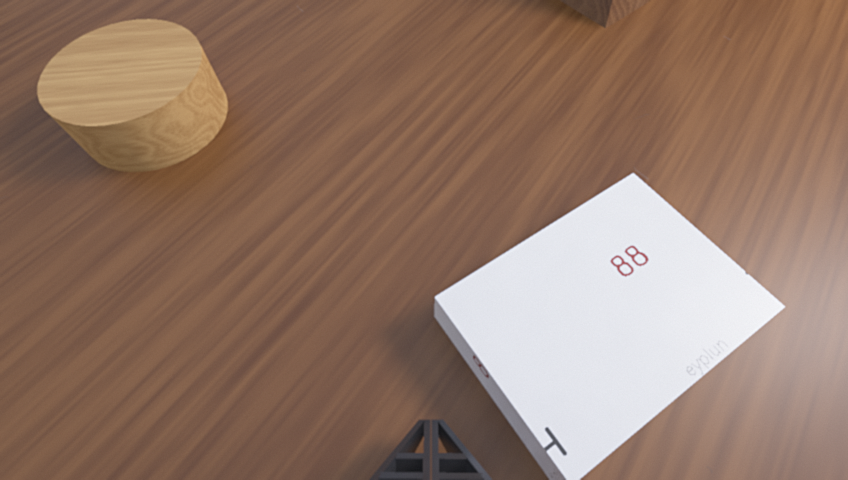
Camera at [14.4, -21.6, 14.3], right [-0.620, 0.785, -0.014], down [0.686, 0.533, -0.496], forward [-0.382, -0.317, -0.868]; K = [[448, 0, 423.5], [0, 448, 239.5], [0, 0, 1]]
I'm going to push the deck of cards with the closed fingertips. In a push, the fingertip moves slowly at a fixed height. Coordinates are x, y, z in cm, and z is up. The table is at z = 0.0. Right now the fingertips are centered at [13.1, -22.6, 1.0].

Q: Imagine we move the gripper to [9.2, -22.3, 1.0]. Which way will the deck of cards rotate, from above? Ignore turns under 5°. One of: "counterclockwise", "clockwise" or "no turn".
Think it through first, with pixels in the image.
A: The push goes from [431, 426] to [513, 326].
In the image, it goes mostly up.
The center of mass is at [598, 311].
The push's line passes left of the center of mass.
Pushing up, left of the center of mass, turns it clockwise.
Answer: clockwise
